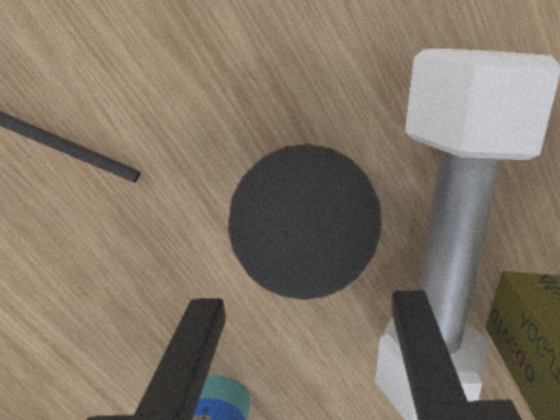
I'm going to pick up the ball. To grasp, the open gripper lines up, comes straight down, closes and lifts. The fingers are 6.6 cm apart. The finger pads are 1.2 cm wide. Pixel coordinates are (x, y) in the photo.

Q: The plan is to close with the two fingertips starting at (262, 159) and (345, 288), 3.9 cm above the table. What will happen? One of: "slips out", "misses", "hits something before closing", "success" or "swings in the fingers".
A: success
